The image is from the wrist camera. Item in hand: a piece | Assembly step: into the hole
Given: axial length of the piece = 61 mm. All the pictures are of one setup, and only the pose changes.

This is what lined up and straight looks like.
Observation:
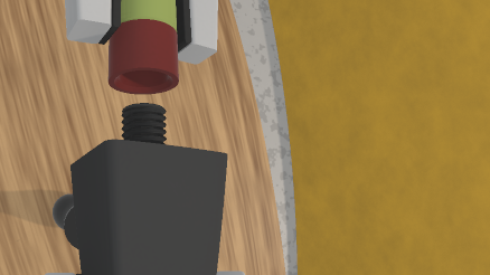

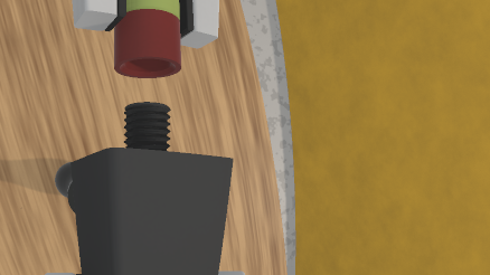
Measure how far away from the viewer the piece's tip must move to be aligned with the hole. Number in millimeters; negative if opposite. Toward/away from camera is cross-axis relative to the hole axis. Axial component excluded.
8.3
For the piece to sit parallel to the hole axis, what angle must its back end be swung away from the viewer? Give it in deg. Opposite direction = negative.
0
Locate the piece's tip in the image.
(147, 107)

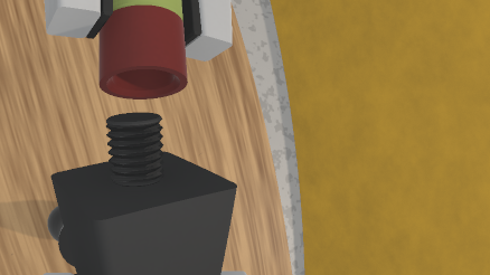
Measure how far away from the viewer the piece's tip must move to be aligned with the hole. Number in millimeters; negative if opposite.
1.6
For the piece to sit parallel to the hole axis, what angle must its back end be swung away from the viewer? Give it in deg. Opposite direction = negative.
-29
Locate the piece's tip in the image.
(133, 116)

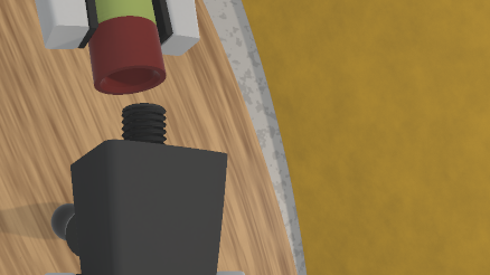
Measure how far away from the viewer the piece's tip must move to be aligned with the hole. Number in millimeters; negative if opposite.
-3.0
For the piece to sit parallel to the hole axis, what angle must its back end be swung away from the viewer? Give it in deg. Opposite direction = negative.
1
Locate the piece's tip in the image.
(143, 109)

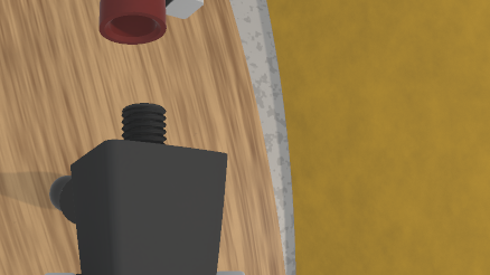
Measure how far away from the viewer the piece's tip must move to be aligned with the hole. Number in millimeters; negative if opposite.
0.1
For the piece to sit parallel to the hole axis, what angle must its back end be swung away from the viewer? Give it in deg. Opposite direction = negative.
0
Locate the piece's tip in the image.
(143, 109)

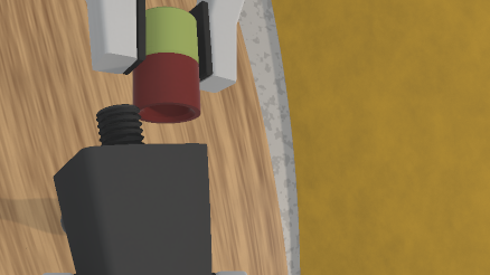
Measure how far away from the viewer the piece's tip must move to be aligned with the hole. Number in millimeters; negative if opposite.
5.1
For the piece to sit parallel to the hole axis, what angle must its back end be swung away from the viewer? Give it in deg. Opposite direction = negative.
-1
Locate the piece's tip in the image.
(117, 111)

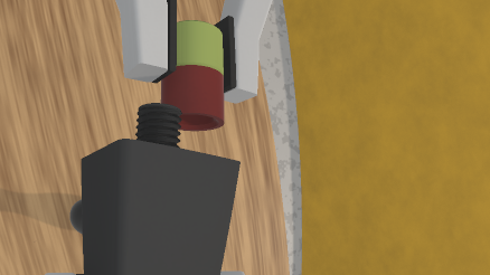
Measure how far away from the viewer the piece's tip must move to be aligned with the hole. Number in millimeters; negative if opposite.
11.6
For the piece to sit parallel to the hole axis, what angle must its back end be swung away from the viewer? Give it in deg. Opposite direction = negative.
0
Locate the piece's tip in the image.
(159, 109)
